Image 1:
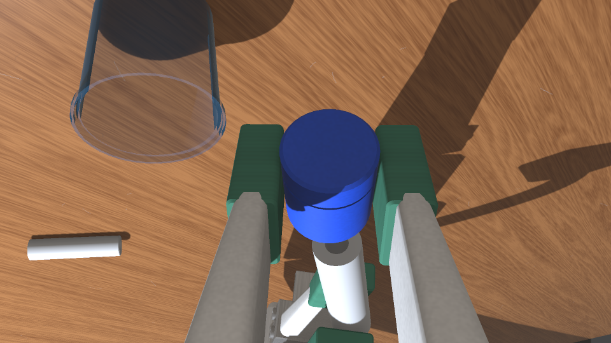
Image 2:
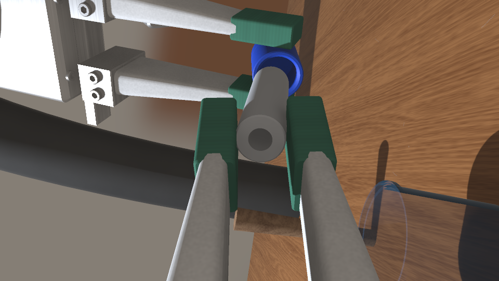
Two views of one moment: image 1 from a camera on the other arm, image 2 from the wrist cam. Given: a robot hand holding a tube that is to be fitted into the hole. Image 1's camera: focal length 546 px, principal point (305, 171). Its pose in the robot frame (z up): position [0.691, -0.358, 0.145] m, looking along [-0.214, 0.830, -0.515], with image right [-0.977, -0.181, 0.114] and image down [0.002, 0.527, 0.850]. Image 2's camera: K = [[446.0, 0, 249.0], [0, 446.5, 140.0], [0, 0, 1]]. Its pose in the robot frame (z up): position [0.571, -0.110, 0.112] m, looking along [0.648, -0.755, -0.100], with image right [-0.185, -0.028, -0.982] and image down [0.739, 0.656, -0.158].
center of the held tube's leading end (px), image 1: (336, 243)
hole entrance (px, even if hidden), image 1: (328, 204)
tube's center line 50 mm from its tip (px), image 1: (351, 322)
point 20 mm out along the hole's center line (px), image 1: (328, 240)
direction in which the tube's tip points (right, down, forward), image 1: [-0.14, -0.60, -0.78]
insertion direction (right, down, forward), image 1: [-0.03, -0.51, -0.86]
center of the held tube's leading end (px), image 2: (270, 84)
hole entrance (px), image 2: (278, 76)
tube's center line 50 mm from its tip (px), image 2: (260, 138)
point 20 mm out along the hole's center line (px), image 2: (282, 97)
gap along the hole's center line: 13.6 mm
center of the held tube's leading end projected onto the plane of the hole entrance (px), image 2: (268, 70)
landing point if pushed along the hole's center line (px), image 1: (337, 219)

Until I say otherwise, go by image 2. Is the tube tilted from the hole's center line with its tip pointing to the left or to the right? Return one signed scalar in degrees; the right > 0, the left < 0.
5

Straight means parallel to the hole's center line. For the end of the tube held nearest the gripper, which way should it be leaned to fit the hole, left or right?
right

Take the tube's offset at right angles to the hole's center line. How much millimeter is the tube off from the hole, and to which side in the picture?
3.0 mm to the left

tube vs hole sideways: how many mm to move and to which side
3.0 mm, right

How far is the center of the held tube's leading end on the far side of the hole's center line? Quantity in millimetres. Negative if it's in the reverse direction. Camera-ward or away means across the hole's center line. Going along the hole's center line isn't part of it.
-2.9

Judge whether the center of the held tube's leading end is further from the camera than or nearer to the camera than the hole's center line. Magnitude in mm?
nearer, 2.9 mm

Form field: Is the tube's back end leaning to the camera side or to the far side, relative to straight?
The back end leans 8° to the camera side.

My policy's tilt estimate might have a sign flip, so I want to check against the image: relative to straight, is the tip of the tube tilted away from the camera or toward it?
The tip is tilted away from the camera.

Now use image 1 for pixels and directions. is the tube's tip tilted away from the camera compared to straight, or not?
yes

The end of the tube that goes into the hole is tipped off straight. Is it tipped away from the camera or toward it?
away
